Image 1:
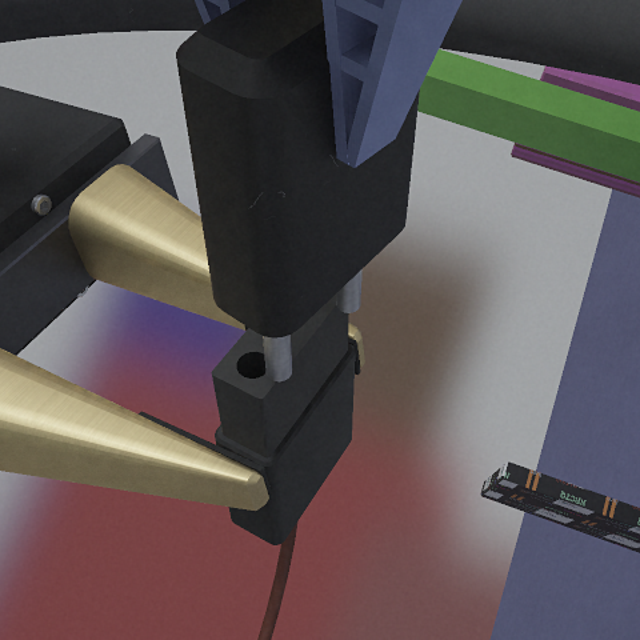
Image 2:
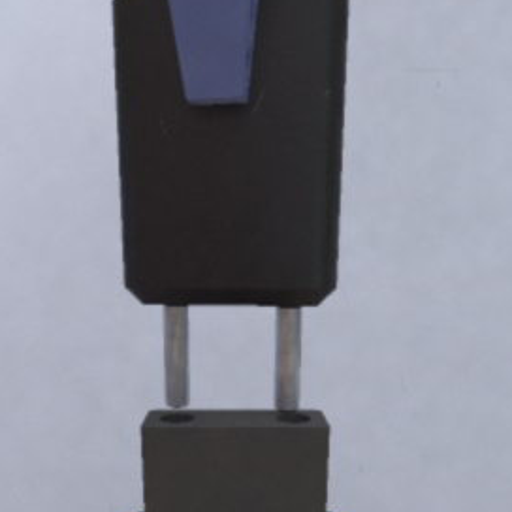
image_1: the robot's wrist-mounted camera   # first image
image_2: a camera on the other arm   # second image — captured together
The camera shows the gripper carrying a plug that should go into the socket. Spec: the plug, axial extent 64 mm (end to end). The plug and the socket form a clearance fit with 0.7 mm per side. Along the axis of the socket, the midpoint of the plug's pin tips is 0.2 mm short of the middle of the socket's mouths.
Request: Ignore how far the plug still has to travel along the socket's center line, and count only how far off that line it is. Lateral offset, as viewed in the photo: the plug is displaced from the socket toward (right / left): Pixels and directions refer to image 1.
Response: Right
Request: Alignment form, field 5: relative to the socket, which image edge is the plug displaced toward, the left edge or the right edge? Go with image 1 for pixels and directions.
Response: Right edge
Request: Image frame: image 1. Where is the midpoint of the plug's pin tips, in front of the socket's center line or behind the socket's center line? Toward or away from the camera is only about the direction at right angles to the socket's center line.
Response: in front
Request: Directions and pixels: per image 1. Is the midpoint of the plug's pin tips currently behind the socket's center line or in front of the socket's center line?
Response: in front
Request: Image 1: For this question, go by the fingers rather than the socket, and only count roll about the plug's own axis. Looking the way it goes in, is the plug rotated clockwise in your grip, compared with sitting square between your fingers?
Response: No
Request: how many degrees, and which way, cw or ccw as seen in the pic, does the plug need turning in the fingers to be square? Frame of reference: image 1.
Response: 4° cw
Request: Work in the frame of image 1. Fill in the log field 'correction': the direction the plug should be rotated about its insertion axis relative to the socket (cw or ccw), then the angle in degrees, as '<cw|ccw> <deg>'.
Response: ccw 8
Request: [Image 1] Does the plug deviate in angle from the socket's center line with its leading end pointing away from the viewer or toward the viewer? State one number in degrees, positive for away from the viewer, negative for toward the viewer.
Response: 0
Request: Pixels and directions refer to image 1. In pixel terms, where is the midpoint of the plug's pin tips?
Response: [315, 338]
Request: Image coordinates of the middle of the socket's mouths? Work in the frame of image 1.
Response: [283, 327]
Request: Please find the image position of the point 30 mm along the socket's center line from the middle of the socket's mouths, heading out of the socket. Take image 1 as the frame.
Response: [275, 199]
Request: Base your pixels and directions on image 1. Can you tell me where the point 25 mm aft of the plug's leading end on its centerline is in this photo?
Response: [313, 235]
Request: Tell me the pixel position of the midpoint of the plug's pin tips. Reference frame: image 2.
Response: [231, 407]
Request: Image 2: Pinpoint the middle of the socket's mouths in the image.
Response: [235, 418]
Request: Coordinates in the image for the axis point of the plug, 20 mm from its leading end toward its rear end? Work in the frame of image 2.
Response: [231, 290]
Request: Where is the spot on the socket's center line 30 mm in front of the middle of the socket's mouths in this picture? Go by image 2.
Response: [235, 226]
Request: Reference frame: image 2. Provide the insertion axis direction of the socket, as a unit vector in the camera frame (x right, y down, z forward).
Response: [0.00, 0.97, 0.24]
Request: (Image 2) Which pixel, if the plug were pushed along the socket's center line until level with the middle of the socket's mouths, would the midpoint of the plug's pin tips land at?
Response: [231, 408]
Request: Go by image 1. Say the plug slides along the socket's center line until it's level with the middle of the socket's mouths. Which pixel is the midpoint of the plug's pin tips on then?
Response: [315, 338]
